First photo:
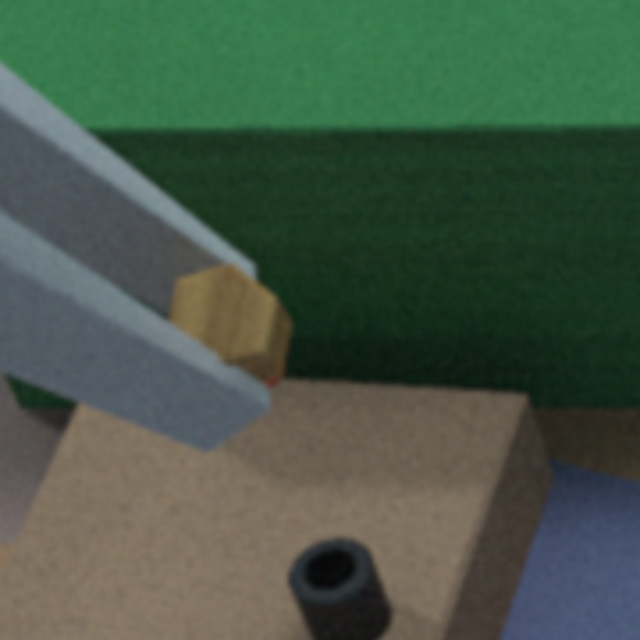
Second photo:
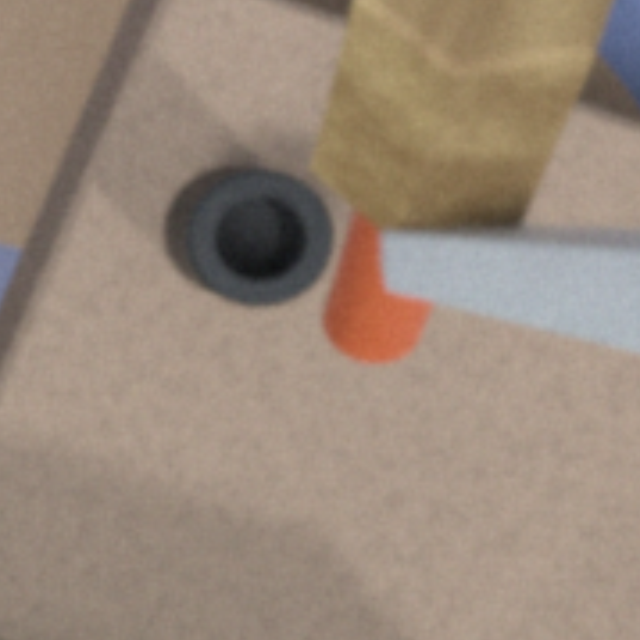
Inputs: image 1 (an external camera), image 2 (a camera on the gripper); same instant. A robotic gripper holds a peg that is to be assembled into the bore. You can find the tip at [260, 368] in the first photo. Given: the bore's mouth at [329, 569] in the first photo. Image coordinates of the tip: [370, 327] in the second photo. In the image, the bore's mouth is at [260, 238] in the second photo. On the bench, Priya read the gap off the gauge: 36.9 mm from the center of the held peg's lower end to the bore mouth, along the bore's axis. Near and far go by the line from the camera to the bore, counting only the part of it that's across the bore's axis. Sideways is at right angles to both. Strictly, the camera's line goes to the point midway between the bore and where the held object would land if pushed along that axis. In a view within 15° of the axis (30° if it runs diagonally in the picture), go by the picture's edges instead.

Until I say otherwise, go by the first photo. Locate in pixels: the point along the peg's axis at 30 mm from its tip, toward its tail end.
[229, 328]

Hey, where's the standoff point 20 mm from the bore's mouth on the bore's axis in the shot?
[291, 474]

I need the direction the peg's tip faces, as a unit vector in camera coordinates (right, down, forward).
[-0.15, 0.17, 0.97]

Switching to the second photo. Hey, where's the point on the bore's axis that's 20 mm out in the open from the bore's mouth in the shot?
[319, 255]

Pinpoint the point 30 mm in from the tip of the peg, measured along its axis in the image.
[458, 70]

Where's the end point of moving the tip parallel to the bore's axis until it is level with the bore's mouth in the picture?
[251, 281]

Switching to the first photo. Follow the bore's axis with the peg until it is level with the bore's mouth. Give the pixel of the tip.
[332, 548]

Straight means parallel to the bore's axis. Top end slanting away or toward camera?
toward

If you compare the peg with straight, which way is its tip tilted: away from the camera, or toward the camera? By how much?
Away from the camera, 34 degrees

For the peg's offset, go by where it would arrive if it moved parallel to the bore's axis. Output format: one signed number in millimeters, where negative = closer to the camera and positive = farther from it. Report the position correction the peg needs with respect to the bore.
-3.3

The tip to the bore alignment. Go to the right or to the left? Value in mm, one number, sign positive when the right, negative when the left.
-1.4

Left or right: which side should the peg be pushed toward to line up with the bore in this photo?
left

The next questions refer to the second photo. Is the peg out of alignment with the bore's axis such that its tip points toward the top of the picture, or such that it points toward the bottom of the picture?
Down

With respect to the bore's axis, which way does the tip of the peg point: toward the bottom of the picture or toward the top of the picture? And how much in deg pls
Down, 34 degrees
